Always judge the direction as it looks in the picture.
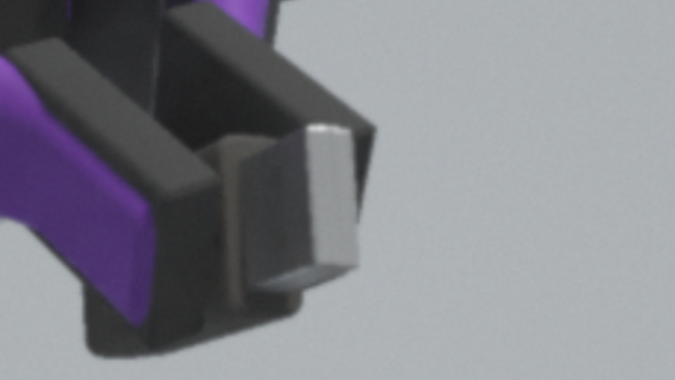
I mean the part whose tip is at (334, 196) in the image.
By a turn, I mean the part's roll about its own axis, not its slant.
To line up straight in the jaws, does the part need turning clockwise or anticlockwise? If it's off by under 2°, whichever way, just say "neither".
Anticlockwise
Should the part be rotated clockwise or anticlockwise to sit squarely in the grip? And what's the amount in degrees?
20° anticlockwise
